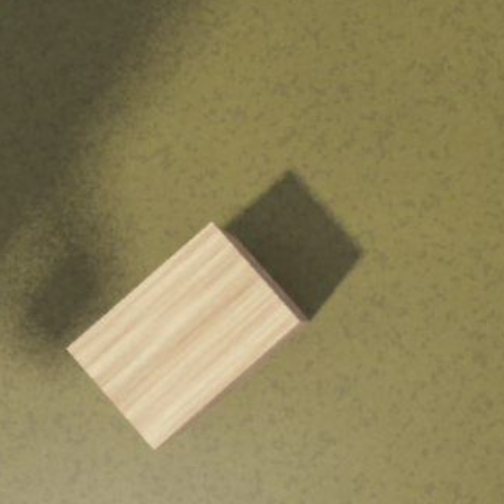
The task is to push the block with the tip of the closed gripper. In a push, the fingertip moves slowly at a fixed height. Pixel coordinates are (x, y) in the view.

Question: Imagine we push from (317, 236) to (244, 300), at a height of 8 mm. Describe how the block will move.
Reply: It slides along with almost no turn.
